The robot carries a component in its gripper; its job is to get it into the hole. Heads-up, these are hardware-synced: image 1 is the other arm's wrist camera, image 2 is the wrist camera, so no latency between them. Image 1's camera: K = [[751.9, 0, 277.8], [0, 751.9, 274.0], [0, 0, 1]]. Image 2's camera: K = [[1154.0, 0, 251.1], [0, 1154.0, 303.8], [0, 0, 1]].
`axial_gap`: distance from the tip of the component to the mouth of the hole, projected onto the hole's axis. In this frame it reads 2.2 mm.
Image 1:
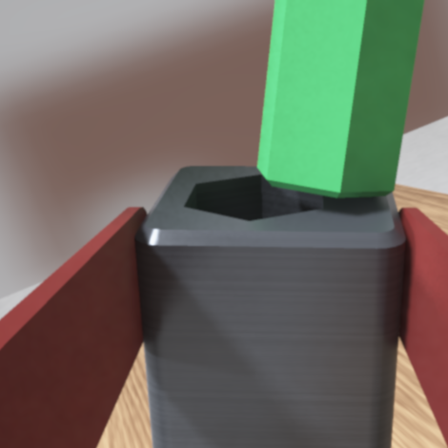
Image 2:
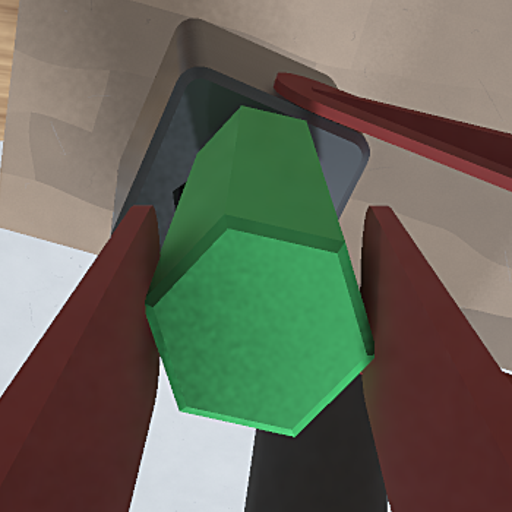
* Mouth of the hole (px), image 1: (256, 195)
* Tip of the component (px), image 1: (322, 185)
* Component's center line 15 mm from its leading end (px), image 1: (333, 102)
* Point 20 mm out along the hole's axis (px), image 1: (254, 87)
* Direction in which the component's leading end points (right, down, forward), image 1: [-0.11, 0.95, 0.28]
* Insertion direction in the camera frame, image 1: [0.00, 0.92, 0.40]
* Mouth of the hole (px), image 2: (235, 216)
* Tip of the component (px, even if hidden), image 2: (260, 167)
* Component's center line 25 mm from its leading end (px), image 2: (260, 188)
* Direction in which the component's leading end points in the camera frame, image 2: [0.01, -0.27, 0.96]
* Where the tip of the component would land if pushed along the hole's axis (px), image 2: (260, 164)
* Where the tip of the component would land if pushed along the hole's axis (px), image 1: (322, 196)
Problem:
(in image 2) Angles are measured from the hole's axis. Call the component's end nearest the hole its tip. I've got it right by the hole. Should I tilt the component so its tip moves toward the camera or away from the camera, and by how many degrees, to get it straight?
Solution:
Tip toward the camera, 10°
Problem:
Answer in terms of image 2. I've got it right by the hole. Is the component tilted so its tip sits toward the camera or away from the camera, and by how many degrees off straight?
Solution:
Tip away from the camera, 10°
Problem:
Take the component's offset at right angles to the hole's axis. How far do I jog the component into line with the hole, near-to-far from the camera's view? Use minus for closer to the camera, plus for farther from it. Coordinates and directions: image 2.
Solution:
+10.2 mm
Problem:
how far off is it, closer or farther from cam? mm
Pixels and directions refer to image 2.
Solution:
closer, 10.2 mm
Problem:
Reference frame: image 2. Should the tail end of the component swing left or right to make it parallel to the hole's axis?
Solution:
Right
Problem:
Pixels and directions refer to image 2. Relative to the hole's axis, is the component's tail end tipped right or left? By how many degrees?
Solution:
3 degrees left
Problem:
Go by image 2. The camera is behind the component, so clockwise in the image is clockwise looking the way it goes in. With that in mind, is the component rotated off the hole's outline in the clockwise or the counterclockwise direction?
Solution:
It's rotated off in the counterclockwise direction.
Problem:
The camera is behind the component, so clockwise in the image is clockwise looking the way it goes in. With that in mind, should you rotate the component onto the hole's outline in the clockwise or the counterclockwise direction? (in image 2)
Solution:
Rotate it in the clockwise direction.
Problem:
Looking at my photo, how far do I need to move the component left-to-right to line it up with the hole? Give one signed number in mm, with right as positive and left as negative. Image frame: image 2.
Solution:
-7.2 mm
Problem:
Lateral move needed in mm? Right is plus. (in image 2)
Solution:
-7.2 mm
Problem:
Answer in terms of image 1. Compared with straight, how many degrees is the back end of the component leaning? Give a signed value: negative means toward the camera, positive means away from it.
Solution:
+7°
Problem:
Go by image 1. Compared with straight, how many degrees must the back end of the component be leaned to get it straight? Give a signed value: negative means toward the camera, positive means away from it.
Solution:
-7°
